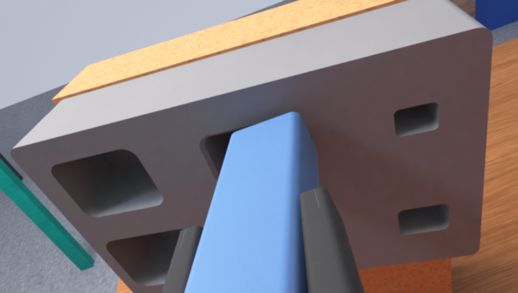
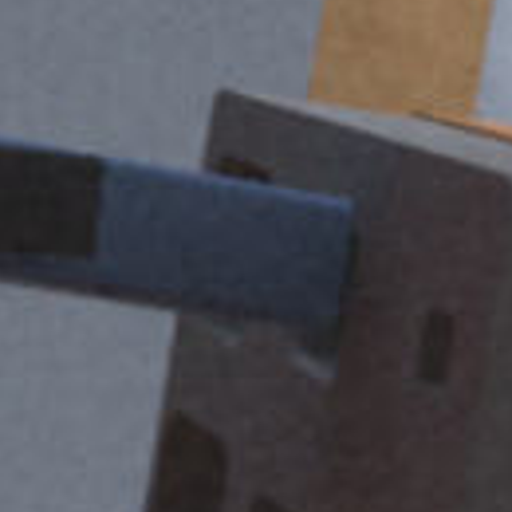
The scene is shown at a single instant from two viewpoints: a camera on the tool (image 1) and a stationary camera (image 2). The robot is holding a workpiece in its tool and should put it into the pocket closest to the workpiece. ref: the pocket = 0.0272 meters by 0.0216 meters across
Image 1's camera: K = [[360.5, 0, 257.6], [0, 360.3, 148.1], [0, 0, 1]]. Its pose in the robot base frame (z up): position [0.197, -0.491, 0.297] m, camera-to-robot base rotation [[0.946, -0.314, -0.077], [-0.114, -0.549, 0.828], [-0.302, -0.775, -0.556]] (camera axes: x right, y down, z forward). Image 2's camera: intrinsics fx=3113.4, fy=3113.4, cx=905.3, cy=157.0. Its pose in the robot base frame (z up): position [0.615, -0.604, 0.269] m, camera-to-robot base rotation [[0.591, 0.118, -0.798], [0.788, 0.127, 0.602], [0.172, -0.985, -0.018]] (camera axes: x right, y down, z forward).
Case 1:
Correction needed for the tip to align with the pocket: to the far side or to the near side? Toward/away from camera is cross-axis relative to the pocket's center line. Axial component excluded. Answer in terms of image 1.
Far side

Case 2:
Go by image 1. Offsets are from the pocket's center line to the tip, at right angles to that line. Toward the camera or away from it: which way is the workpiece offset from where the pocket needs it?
Toward

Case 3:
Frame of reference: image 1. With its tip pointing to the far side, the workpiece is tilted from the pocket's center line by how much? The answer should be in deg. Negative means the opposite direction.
1

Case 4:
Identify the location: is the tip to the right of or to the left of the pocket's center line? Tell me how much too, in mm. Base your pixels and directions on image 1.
9.2 mm right

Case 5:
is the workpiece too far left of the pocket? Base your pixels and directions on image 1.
no

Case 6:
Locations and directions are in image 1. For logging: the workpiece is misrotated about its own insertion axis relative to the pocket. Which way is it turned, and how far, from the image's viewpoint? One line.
counterclockwise 8 degrees

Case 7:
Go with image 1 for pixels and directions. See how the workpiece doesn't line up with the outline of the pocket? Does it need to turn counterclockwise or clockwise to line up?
clockwise

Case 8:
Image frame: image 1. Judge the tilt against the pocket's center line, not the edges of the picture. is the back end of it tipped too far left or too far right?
left

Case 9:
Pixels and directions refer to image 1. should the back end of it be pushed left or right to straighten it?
right
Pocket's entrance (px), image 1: [246, 156]
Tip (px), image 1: [274, 145]
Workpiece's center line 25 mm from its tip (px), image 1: [268, 195]
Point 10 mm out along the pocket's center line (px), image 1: [243, 174]
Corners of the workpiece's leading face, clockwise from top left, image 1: [228, 134], [298, 109], [319, 156], [253, 176]
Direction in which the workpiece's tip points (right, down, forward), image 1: [0.10, -0.57, 0.81]
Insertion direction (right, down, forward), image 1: [0.06, -0.60, 0.80]
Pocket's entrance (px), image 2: [321, 293]
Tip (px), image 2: [322, 268]
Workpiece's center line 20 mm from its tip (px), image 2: [190, 244]
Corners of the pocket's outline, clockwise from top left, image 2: [309, 215], [357, 234], [333, 376], [286, 349]
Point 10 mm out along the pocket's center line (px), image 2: [257, 285]
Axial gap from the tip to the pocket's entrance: 4.0 mm
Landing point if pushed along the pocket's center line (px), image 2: [348, 271]
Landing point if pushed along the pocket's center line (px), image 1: [274, 138]

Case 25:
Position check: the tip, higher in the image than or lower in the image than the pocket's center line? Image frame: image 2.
Higher

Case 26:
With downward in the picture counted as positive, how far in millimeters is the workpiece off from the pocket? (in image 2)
-3.9 mm

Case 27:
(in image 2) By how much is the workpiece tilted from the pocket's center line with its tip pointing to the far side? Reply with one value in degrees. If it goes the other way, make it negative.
-2
